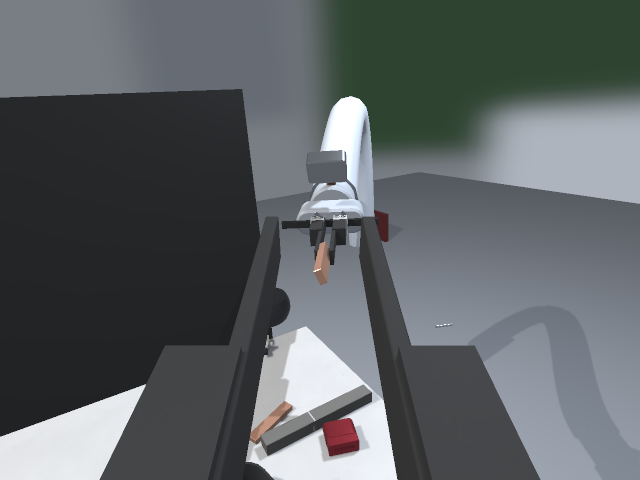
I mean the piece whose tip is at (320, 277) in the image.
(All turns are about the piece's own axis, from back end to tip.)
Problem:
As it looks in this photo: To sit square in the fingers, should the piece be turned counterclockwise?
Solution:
no
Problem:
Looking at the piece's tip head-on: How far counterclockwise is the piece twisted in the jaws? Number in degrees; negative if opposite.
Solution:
+20
